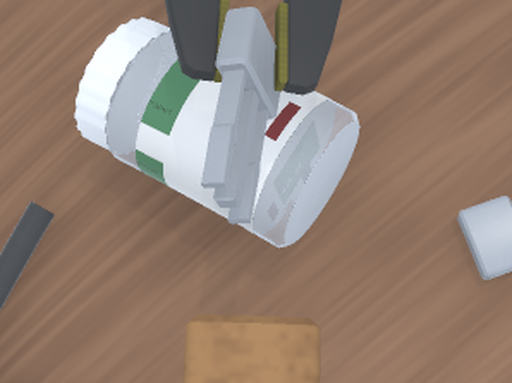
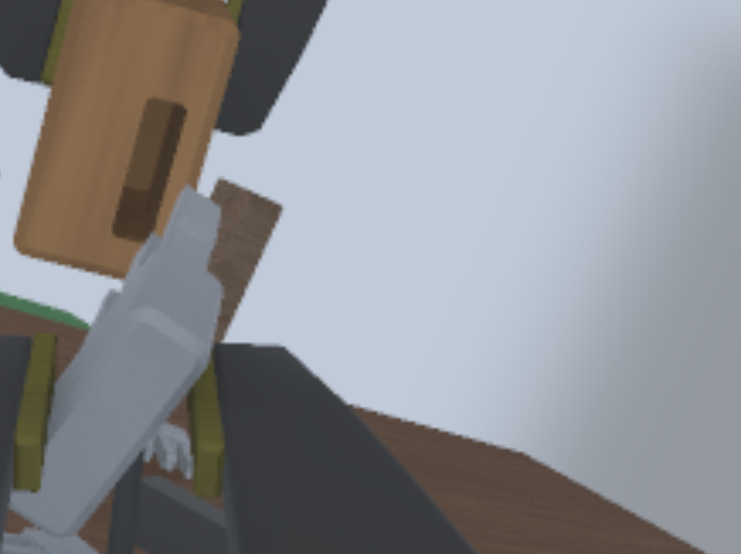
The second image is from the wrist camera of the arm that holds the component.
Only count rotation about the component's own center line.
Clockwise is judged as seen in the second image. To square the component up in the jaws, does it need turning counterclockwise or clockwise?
counterclockwise
